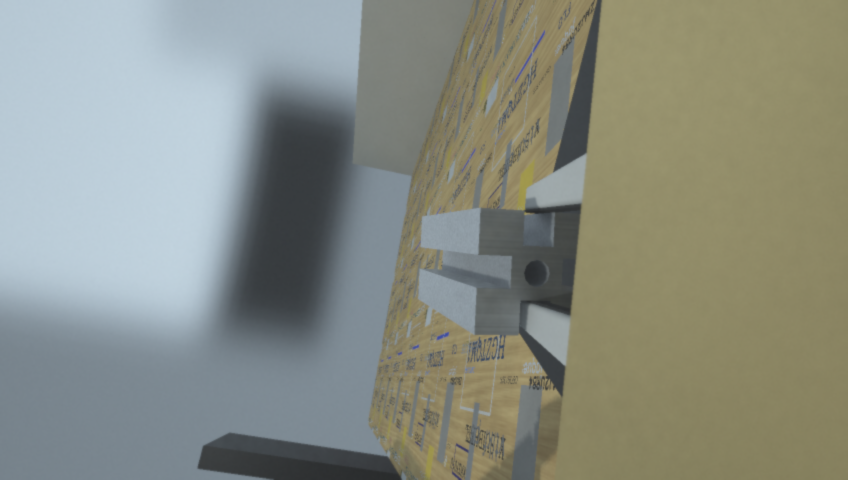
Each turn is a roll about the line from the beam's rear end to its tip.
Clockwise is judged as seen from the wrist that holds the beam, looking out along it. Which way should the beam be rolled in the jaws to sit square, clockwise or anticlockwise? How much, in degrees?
3.1° clockwise

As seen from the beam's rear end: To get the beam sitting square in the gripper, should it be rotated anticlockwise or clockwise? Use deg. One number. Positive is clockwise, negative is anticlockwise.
3.1

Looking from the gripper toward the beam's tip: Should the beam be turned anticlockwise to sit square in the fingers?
no
